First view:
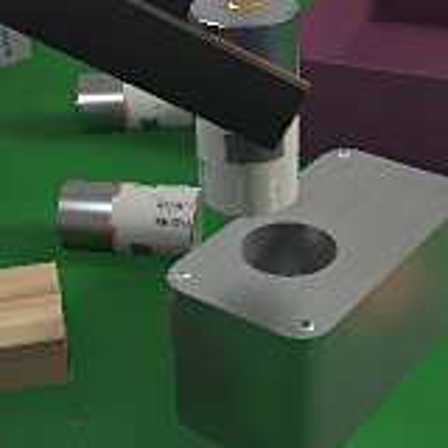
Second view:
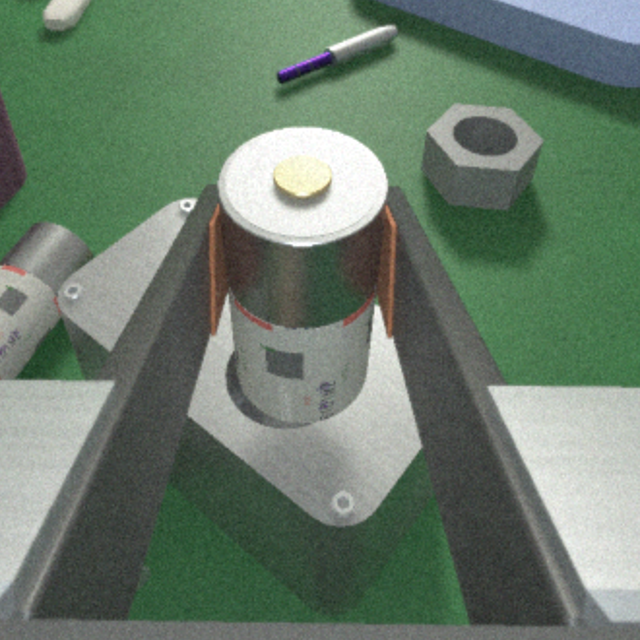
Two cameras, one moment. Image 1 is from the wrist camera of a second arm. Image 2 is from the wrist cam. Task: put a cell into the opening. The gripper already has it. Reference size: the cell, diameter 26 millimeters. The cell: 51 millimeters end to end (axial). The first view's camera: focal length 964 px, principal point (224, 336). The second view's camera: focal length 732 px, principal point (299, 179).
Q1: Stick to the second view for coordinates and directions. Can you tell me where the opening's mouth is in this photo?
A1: (286, 373)
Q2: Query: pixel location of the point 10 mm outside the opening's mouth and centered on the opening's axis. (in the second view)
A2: (285, 347)
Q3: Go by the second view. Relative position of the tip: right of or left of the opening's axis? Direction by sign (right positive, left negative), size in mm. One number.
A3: 3
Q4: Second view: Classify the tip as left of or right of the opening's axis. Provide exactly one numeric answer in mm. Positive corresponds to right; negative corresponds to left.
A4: 3
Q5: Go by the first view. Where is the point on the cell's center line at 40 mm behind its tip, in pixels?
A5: (245, 46)
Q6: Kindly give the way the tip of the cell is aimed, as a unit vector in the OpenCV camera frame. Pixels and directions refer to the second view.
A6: [0.00, 0.73, 0.68]
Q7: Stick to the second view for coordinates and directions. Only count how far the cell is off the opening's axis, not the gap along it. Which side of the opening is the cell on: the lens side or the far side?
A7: the lens side
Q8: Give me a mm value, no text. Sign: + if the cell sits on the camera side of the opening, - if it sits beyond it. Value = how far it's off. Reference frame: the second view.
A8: 11
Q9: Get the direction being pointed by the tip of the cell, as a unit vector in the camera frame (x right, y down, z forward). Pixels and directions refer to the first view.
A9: [0.04, 0.78, 0.62]
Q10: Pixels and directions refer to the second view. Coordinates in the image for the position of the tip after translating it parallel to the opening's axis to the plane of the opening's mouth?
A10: (301, 418)
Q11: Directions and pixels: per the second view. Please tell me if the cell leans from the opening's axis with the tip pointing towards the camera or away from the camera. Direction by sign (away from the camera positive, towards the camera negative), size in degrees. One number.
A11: 1
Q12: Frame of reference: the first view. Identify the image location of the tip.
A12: (248, 192)
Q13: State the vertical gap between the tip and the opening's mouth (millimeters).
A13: 21 mm
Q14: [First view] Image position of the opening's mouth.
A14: (288, 248)
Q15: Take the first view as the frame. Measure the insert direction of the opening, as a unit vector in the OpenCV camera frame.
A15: [0.02, 0.78, 0.62]
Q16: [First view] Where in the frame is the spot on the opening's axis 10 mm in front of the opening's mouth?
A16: (289, 218)
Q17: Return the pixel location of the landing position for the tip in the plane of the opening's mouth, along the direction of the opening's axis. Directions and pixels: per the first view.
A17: (249, 256)
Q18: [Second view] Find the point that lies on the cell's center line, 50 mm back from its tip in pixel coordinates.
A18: (302, 179)
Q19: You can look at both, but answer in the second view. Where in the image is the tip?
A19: (301, 363)
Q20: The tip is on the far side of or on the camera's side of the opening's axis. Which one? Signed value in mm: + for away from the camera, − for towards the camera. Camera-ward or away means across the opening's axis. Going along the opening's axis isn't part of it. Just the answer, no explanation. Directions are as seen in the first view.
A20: -4
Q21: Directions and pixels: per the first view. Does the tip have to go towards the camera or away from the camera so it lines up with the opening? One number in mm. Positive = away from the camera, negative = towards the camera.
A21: 4
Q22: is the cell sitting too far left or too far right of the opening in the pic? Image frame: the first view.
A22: too far left
